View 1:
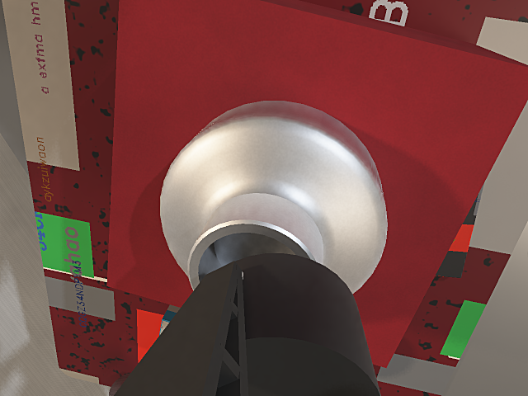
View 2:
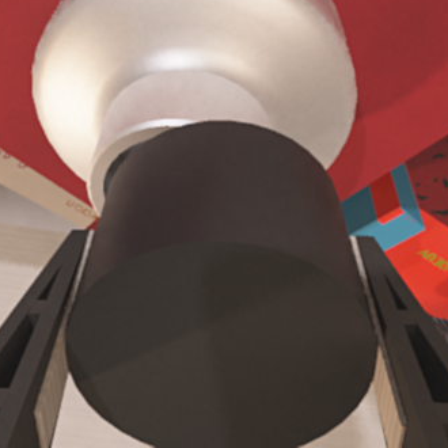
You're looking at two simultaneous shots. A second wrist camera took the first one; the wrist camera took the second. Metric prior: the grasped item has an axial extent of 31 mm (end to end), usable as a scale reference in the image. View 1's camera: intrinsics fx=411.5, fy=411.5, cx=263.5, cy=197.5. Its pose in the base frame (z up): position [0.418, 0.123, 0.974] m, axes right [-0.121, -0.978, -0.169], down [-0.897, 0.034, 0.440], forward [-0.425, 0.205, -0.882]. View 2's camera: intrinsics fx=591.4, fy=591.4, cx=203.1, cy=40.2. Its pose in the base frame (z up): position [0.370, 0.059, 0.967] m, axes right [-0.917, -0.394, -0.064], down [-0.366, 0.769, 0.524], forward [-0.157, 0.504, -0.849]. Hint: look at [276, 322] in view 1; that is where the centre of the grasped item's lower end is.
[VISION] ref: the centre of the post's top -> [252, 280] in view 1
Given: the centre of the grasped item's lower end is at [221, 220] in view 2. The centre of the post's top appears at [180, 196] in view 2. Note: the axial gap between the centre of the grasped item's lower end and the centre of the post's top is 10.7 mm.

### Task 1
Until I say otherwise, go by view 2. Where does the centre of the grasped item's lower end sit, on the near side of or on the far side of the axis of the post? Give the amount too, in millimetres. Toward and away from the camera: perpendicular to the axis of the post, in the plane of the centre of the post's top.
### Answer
near side, 6 mm

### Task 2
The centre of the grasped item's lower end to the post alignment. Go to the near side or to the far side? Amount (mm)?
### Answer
far side, 6 mm

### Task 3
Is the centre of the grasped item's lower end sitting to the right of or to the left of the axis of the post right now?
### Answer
right

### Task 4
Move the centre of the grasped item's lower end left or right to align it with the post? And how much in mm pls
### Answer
left, 9 mm

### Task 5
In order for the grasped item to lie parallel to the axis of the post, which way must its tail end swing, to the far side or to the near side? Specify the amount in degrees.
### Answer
far side, 8°

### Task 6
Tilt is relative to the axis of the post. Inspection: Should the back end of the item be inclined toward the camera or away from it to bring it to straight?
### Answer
The back end should be inclined 8° away from the camera.

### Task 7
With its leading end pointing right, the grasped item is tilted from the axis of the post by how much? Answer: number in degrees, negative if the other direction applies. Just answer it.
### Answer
-1
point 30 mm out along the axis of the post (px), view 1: [228, 357]
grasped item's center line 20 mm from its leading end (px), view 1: [275, 379]
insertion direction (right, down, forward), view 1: [0.17, -0.44, 0.88]
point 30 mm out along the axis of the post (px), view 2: [164, 323]
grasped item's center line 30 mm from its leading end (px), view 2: [219, 354]
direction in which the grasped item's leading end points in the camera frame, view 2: [0.04, -0.40, 0.91]
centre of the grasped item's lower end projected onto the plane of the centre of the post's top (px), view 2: [223, 181]
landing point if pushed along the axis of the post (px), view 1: [281, 298]

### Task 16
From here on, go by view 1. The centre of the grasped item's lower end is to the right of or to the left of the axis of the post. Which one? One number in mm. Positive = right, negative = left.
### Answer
10
